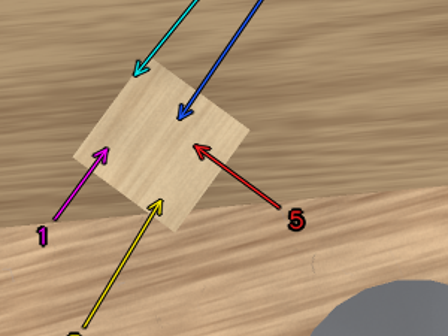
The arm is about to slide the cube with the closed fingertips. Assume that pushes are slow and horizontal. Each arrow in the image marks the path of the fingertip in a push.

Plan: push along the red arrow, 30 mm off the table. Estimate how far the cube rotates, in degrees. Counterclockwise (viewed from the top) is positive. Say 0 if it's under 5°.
21

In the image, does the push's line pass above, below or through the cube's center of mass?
Above it

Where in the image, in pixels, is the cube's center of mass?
(159, 145)

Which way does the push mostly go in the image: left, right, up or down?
left

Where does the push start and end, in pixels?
From (279, 207) to (195, 146)
